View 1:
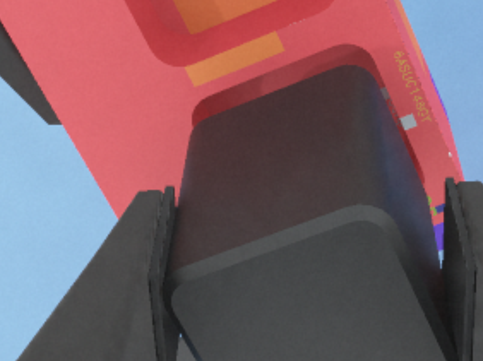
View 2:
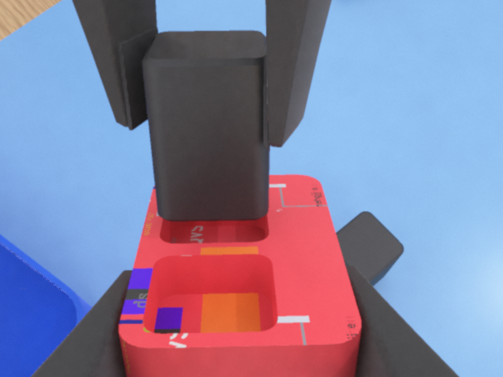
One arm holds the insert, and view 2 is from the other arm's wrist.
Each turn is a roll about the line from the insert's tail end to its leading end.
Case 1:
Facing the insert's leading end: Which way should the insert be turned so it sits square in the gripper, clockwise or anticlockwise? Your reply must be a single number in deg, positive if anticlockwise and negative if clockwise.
21.7
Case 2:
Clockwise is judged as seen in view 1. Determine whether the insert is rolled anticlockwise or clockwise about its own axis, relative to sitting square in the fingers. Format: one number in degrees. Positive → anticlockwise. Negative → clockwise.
21.7
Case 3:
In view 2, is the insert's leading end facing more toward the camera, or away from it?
Away
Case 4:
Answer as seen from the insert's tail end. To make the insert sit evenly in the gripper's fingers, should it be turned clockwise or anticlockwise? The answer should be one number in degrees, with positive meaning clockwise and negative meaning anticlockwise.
21.7
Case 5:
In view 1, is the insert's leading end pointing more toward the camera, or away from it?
Away
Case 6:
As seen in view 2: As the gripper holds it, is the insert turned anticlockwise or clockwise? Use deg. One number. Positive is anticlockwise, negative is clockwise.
21.7
